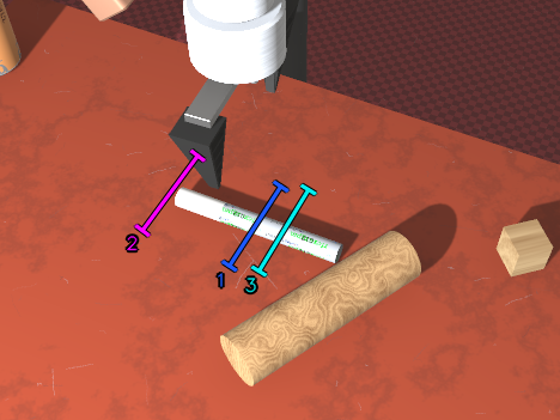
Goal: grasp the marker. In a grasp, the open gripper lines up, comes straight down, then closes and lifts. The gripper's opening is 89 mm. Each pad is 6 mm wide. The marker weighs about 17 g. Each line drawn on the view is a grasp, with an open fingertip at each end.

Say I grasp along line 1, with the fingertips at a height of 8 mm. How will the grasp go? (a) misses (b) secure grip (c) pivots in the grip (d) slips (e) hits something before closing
b
